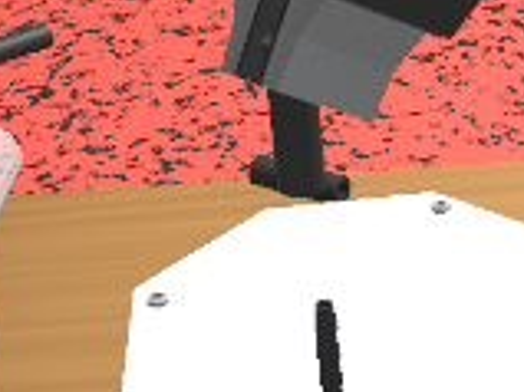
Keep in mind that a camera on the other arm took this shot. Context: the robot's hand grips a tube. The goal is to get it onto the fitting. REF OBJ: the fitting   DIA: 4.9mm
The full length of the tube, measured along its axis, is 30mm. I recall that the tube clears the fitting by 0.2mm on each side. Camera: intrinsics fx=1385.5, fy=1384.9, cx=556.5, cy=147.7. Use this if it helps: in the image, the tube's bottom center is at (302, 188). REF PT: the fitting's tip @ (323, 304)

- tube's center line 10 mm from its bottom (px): (297, 140)
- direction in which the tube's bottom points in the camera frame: [0.03, 0.92, 0.38]
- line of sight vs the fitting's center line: 56 degrees
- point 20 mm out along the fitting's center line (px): (315, 218)
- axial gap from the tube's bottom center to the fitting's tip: 25 mm
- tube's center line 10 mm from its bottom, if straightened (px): (297, 142)
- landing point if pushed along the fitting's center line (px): (313, 296)

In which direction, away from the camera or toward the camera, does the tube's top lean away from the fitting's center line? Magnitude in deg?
6 degrees away

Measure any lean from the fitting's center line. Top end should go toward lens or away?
toward

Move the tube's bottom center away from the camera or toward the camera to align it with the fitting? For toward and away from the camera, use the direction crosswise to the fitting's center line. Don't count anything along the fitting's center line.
toward

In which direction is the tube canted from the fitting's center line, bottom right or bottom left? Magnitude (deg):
0 degrees
